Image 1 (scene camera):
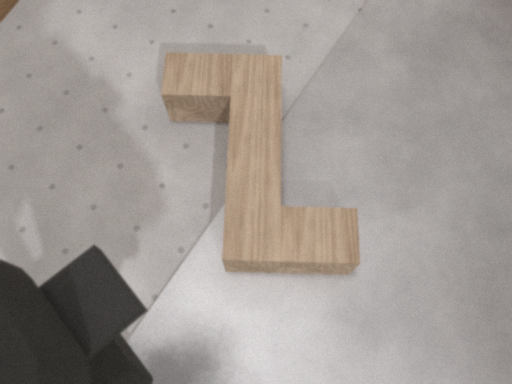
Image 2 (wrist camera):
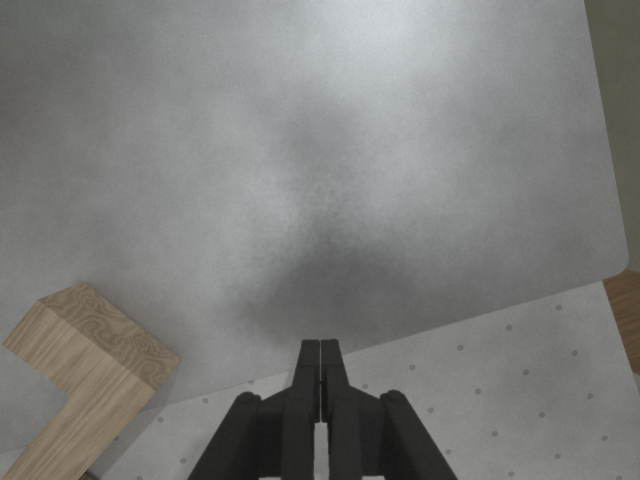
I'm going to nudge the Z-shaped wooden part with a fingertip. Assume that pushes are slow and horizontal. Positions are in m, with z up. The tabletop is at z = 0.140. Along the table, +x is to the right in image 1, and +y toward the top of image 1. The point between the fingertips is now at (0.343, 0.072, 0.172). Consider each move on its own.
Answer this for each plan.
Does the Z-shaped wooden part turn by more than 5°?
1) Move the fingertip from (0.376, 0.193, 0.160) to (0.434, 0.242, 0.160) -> Yes
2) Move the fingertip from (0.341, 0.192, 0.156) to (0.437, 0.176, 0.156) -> Yes
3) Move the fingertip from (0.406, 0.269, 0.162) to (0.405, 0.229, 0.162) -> No
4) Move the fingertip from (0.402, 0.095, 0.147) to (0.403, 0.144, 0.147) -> No
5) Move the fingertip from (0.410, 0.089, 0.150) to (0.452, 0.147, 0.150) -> Yes
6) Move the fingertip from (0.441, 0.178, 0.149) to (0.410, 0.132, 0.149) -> Yes
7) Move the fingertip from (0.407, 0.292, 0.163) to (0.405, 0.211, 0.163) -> No
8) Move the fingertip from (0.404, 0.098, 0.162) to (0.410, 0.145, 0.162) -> No
